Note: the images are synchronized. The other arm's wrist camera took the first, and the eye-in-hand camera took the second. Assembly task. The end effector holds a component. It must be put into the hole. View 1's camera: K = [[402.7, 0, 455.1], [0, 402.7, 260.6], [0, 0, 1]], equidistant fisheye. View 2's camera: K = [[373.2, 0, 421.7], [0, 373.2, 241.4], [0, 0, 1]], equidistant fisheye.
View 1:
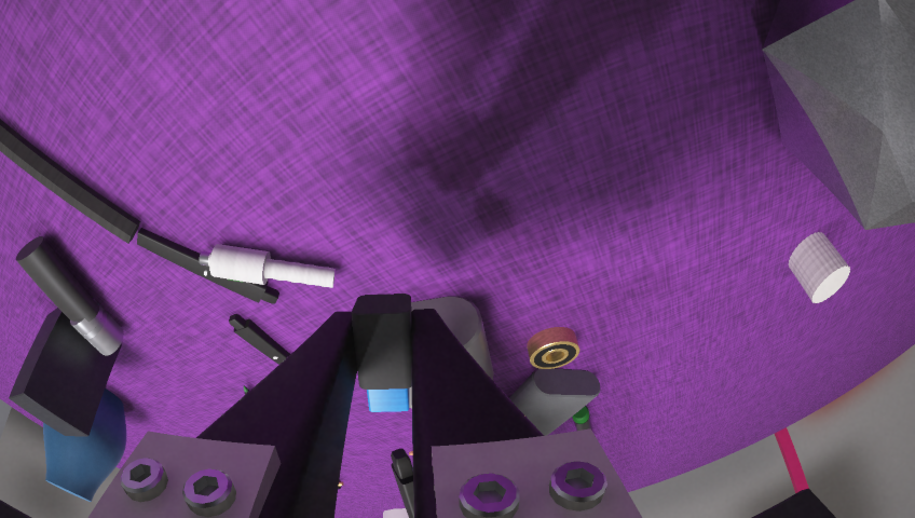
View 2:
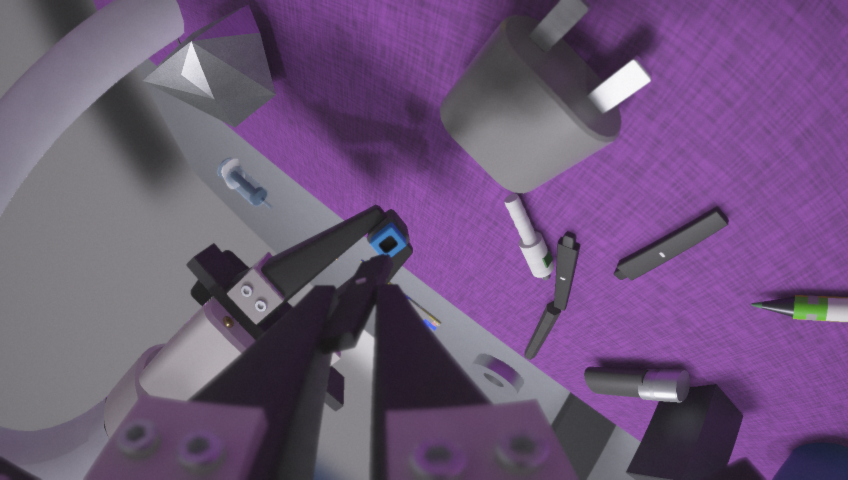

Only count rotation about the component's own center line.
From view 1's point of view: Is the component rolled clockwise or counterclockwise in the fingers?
clockwise
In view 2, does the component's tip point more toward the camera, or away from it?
away
